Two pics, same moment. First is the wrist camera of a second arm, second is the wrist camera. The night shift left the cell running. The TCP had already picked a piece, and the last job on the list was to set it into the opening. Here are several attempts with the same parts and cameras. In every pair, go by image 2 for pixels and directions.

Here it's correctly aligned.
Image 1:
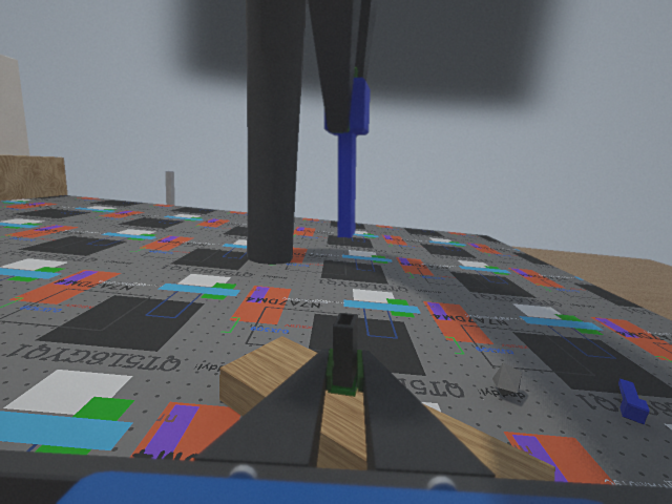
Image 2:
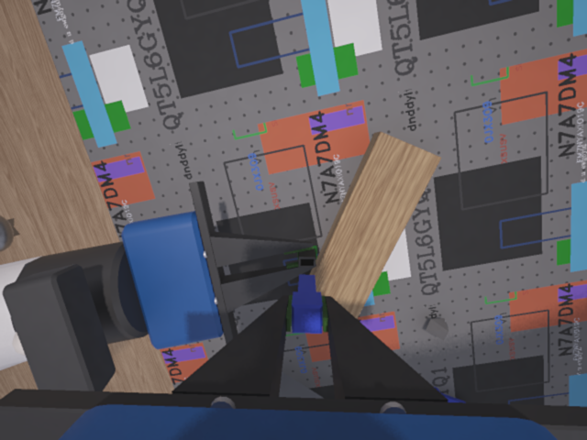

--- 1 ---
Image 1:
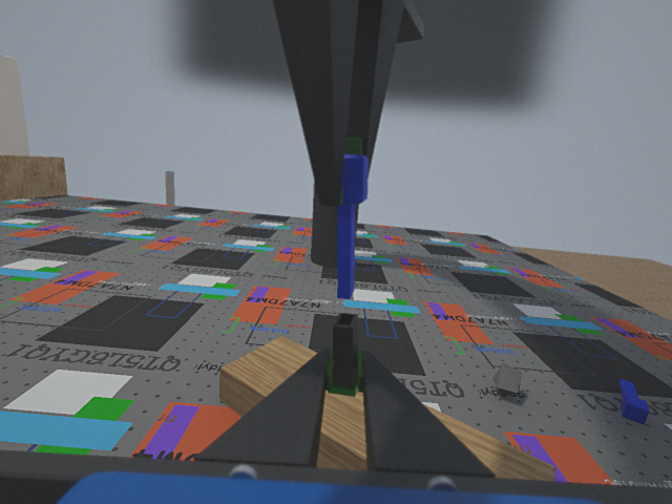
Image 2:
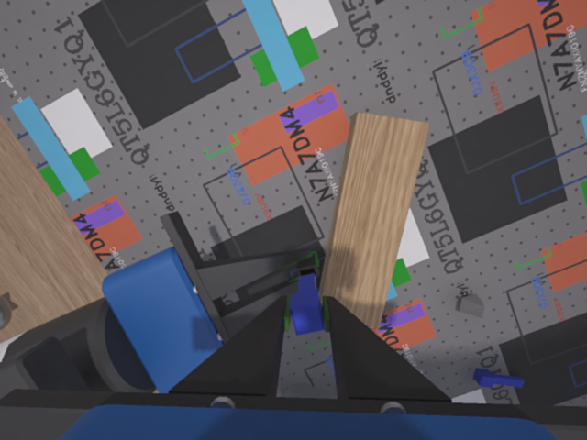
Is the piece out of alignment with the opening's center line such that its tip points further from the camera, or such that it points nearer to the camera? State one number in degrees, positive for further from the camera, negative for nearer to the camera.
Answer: 0
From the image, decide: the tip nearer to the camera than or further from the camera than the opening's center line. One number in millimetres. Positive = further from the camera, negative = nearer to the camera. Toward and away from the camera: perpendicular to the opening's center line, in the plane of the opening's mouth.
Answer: 0.0
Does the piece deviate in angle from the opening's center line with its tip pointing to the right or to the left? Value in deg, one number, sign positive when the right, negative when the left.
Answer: 0
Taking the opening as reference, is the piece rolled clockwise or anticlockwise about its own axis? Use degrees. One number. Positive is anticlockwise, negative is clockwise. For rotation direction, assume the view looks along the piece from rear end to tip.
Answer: 0
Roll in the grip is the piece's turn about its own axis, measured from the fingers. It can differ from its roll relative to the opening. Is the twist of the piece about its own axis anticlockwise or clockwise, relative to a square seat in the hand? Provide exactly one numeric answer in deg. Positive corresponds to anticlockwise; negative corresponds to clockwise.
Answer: 14
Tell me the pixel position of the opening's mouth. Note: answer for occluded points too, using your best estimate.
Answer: (307, 273)
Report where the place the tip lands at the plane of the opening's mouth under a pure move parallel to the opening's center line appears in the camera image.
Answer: (307, 272)

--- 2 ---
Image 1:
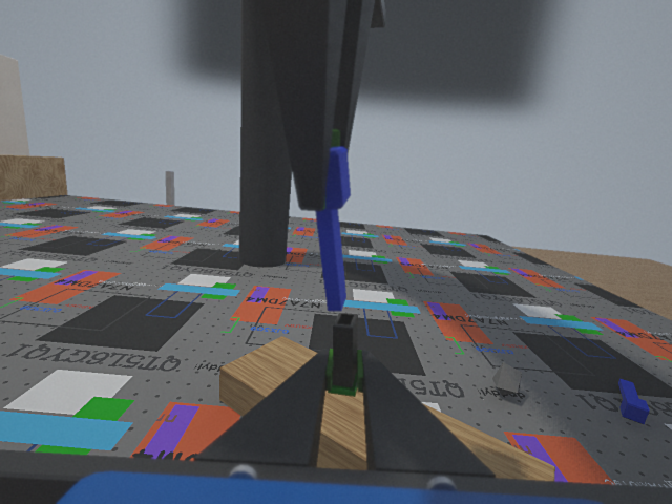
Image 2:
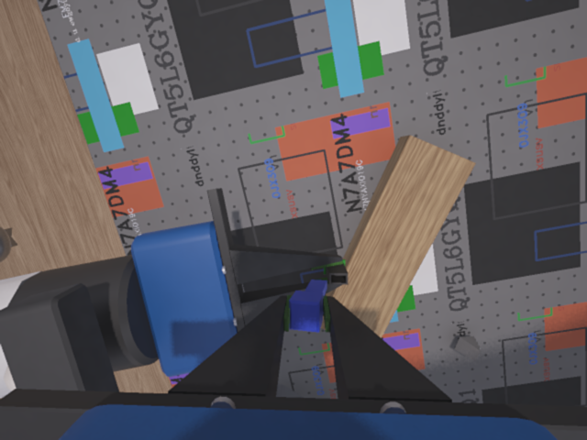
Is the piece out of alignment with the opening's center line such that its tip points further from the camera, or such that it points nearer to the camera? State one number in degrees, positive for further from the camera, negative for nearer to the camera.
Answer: 6
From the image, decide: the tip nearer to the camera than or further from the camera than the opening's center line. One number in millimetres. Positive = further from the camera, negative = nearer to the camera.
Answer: -3.3
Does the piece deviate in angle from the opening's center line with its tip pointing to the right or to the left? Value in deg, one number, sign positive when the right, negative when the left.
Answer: 9
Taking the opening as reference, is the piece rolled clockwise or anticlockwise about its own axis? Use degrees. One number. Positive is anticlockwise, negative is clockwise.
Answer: 0
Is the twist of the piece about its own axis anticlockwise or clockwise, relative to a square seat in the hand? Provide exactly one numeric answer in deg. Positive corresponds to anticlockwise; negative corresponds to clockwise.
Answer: 0
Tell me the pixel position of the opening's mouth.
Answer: (338, 279)
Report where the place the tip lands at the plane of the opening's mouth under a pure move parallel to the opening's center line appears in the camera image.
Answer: (318, 277)

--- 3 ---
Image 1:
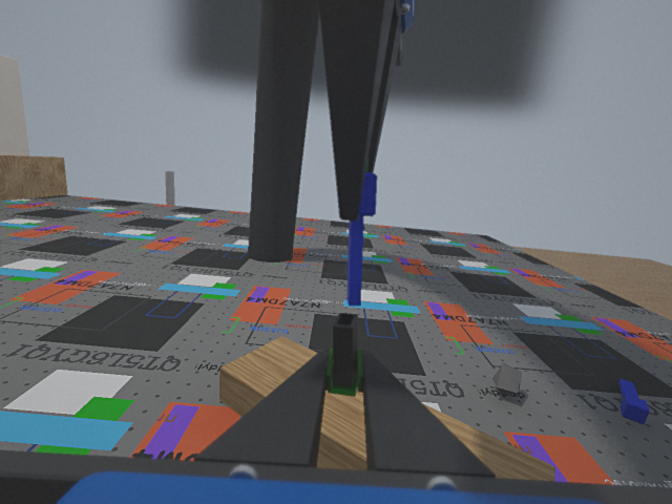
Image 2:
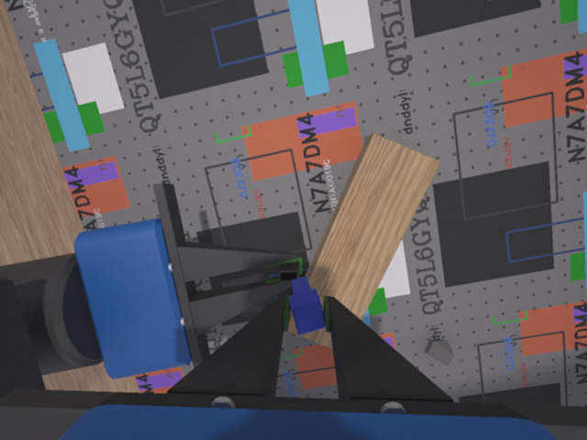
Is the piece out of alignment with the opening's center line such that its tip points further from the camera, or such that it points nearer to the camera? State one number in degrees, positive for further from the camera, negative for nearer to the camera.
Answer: 1
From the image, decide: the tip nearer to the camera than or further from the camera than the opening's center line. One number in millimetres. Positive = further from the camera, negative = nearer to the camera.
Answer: 0.7
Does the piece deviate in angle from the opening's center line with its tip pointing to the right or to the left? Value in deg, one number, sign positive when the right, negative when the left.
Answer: -6
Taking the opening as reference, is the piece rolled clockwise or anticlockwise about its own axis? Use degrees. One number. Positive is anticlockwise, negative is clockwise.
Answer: 15
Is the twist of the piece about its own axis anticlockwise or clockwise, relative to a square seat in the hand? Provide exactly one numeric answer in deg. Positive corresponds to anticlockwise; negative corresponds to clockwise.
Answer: 15
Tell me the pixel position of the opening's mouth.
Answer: (288, 276)
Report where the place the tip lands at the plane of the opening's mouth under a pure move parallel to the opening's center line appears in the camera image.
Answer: (300, 279)

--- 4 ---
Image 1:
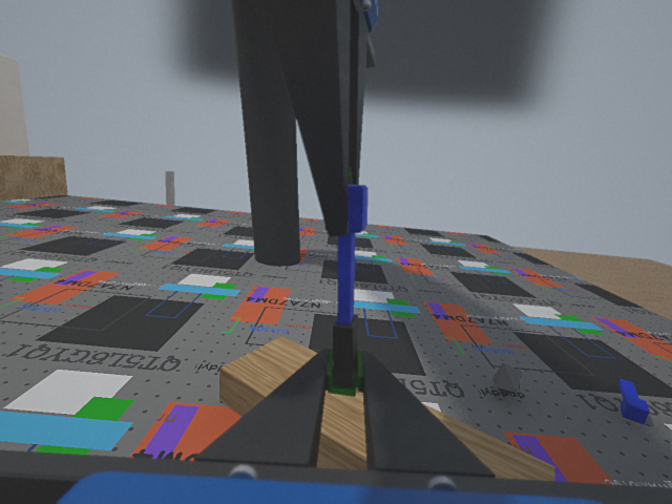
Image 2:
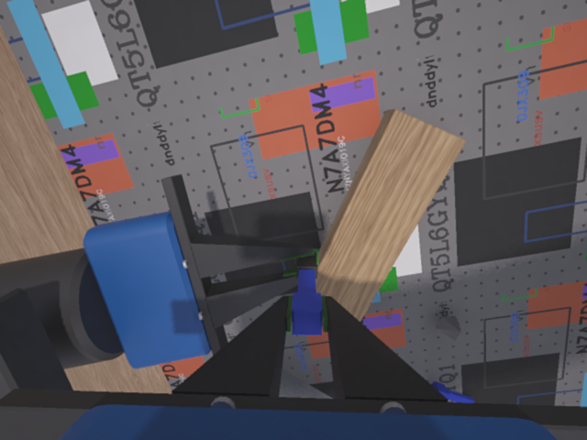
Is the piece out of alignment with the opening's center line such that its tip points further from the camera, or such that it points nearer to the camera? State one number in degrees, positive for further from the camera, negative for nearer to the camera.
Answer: 0
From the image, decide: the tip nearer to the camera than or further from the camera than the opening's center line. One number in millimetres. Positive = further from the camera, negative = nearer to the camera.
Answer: 0.0
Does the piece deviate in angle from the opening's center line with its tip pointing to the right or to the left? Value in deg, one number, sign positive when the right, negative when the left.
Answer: 0
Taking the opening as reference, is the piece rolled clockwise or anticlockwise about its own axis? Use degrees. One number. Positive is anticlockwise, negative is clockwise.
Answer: 0
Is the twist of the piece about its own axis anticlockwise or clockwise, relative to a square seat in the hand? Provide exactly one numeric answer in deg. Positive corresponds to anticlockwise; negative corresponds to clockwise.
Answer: 0
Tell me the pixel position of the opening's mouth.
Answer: (306, 273)
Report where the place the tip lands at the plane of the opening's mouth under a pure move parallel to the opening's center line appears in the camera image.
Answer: (306, 273)
